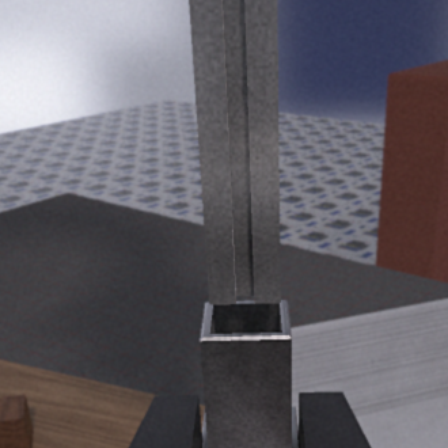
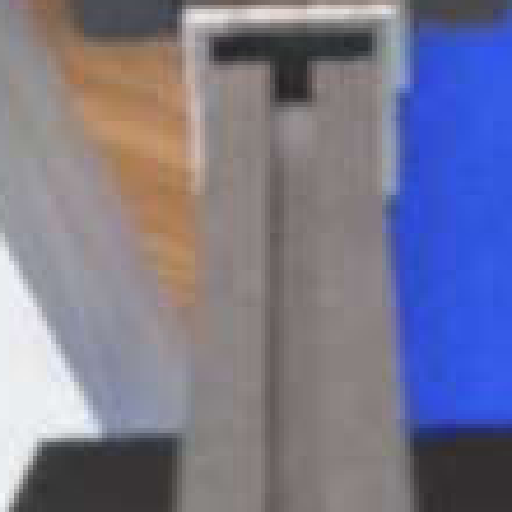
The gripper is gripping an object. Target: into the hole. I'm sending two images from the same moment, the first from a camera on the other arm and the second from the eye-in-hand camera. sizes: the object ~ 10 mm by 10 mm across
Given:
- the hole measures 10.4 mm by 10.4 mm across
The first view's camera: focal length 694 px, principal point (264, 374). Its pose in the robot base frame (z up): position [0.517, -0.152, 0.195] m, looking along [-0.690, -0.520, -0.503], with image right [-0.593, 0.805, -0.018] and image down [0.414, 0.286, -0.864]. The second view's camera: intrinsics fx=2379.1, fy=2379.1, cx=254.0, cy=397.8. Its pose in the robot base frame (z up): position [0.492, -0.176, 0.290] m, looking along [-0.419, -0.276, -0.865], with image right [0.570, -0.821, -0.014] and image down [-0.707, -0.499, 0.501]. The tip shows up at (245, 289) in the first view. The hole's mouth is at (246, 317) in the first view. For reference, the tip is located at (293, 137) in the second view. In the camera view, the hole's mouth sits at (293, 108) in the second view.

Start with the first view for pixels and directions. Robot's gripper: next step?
It's lined up and straight, so slide it straight in.
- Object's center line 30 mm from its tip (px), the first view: (236, 67)
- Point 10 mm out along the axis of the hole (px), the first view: (244, 254)
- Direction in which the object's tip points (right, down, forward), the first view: [0.02, 0.86, 0.51]
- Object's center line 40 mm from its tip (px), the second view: (297, 479)
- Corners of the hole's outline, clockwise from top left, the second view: (207, 34), (373, 28), (377, 179), (216, 185)
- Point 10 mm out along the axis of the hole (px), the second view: (293, 174)
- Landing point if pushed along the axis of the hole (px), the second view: (293, 108)
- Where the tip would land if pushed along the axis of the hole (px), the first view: (246, 317)
